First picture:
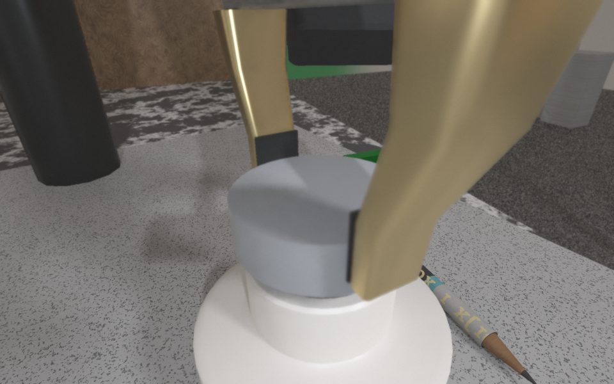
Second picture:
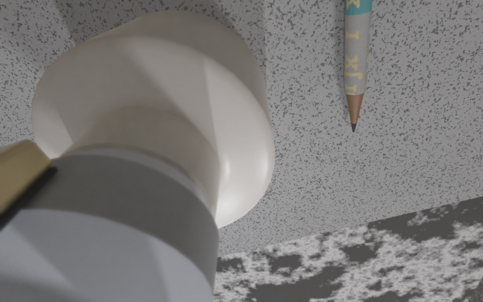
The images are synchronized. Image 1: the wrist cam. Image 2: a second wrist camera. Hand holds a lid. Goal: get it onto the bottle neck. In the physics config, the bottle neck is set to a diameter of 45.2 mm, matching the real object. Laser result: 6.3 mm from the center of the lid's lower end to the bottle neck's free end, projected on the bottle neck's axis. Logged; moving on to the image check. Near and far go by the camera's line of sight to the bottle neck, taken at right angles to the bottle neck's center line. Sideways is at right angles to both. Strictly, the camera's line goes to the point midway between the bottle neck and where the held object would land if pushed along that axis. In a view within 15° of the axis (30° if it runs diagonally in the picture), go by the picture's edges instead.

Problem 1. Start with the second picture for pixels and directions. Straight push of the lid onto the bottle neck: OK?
Yes. It's lined up and straight, so guide it straight on.
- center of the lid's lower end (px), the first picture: (320, 234)
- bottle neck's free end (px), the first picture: (321, 252)
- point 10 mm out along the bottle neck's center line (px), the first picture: (321, 223)
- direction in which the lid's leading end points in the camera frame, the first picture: [0.02, 0.88, 0.48]
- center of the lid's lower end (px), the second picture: (121, 233)
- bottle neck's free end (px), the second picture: (131, 215)
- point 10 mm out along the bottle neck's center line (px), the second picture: (116, 247)
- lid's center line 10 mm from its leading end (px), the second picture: (103, 271)
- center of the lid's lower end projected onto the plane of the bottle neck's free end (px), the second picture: (130, 214)
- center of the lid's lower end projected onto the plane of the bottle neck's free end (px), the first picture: (320, 251)
